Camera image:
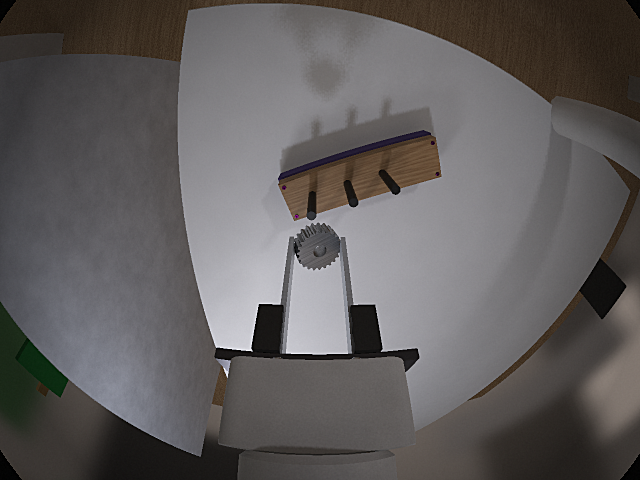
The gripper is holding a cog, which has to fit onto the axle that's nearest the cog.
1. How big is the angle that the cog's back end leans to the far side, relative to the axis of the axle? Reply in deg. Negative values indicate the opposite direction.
-1
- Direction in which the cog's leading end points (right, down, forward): [-0.31, -0.50, 0.81]
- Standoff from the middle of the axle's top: 49 mm

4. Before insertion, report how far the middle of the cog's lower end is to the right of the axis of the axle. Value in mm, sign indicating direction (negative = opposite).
4
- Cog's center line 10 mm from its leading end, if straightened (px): [314, 250]
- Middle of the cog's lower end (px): [314, 242]

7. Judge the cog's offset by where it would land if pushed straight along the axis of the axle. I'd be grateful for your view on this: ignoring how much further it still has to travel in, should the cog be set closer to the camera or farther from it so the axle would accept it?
farther

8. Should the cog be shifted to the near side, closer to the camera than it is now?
No
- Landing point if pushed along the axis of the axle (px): [315, 212]

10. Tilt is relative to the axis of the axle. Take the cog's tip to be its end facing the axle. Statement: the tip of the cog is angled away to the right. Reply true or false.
false

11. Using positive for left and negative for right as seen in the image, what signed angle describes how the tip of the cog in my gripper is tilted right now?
17°
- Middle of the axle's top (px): [311, 215]
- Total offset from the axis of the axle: 5 mm
